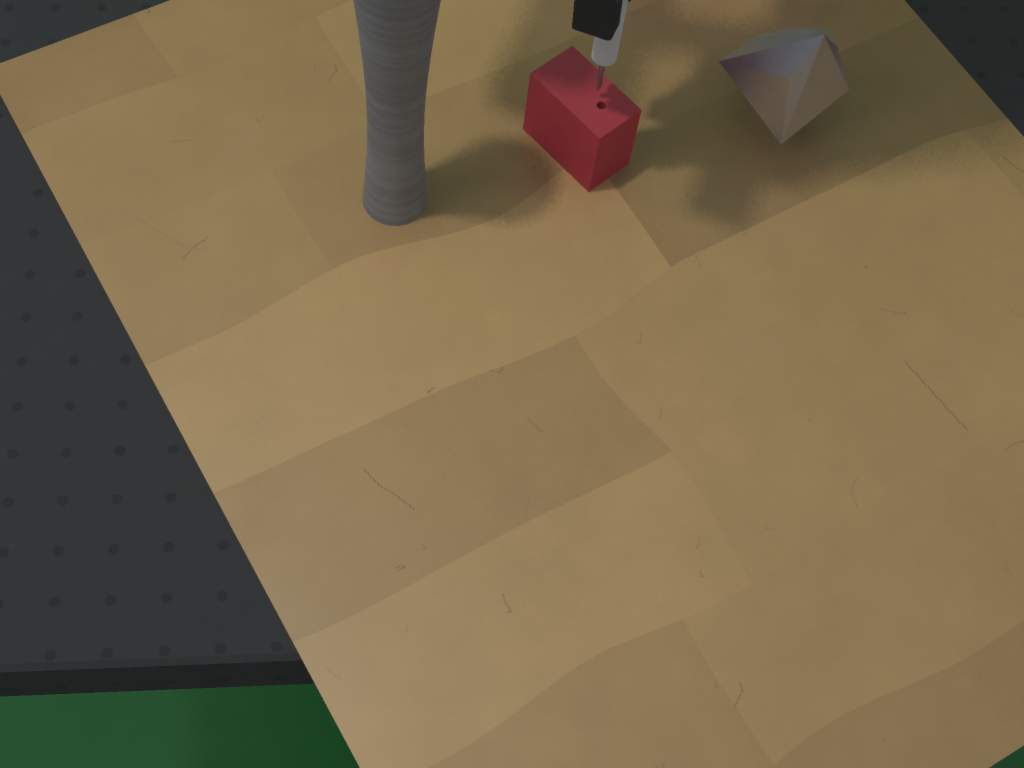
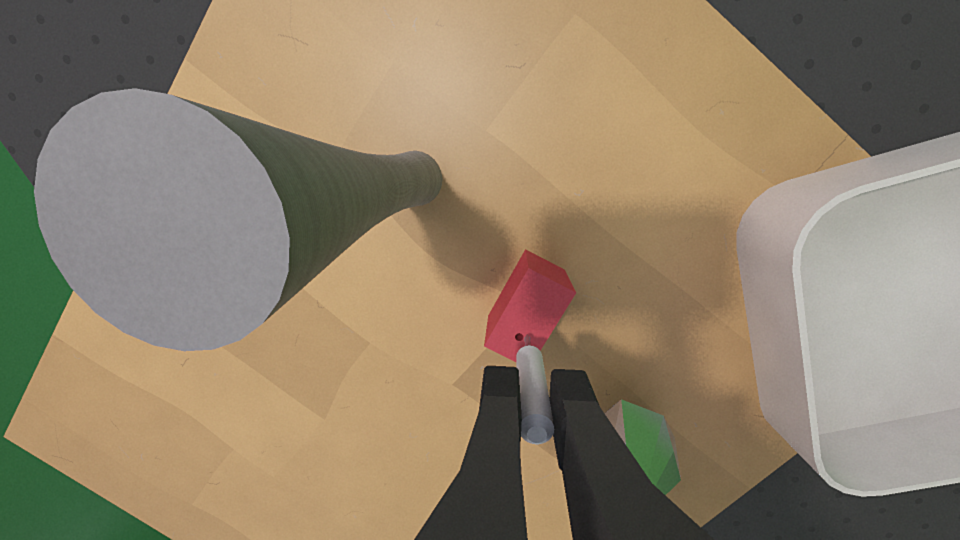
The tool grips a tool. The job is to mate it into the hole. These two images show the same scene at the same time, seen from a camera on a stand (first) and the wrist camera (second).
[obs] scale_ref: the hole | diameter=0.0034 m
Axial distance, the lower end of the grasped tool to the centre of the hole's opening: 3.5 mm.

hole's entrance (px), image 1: (601, 105)
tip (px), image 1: (597, 90)
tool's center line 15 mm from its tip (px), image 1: (602, 63)
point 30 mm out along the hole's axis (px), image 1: (612, 50)
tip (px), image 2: (527, 334)
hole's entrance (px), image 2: (519, 337)
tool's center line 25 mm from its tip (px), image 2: (530, 366)
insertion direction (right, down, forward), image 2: [0.07, -0.27, 0.96]
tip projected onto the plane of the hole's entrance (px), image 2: (526, 330)
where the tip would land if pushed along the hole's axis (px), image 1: (596, 96)

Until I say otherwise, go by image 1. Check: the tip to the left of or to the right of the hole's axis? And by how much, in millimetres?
left, 2 mm

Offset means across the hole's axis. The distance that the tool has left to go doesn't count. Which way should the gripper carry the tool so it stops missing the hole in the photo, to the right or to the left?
It should carry it to the right.

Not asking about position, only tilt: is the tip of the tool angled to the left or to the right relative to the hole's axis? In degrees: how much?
0 degrees

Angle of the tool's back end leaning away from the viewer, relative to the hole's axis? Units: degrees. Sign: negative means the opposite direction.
0

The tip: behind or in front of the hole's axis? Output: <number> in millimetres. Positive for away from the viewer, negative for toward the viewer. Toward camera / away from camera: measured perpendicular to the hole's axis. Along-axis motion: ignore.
3

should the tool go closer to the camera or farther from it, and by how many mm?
closer to the camera, 3 mm
